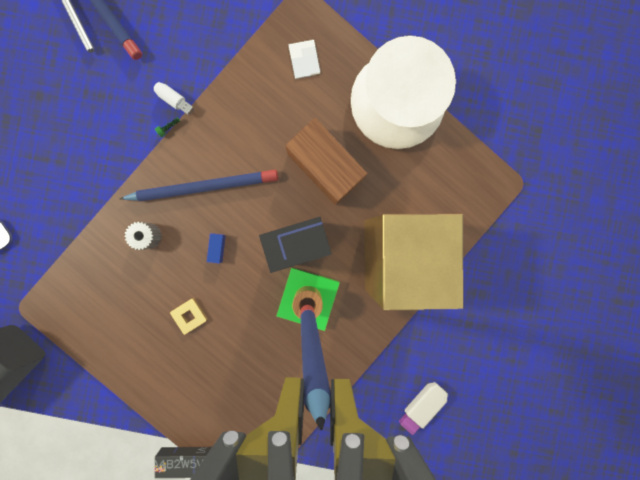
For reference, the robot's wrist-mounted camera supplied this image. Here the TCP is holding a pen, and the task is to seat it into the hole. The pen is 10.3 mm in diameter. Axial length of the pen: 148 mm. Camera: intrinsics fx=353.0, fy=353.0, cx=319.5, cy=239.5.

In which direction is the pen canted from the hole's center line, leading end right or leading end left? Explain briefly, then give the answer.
Leading end at (307, 311)
50 mm back along its center line: (309, 332)
If it were straight, that would be at (306, 329)
The difference has a component of 3.8 px right
At about 1.69 px/mm, that's 3.8 / 1.69 = 2.2 mm
Its back end leans asin(2.2 / 50) = 3° that way, so its leading end points left
=> Left
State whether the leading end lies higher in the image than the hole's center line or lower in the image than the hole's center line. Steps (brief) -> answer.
Leading end at (307, 311), hole at (307, 305)
Gap along the axis ≈ 39.4 mm
Pushed straight in, it lands at (308, 301)
Its miss has a component of 4.0 px up in the image
Scale that way ≈ 1.18 px/mm
Offset = 4.0 / 1.18 = 3.4 mm
=> Higher
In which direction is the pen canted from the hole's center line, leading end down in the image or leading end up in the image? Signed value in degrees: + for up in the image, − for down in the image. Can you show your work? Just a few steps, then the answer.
Leading end at (307, 311)
50 mm back along its center line: (309, 332)
If it were straight, that would be at (306, 329)
The difference has a component of 3.0 px down in the image
At about 1.68 px/mm, that's 3.0 / 1.68 = 1.8 mm
Its back end leans asin(1.8 / 50) = 2° that way, so its leading end points up in the image
=> 2
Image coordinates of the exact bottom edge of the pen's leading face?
(307, 317)
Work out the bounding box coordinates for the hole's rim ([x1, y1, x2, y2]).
[299, 297, 315, 314]
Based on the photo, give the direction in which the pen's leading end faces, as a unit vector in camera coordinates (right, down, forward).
[-0.07, -0.05, 1.00]
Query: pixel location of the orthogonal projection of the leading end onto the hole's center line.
(306, 316)
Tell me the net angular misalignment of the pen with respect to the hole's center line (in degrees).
3 degrees
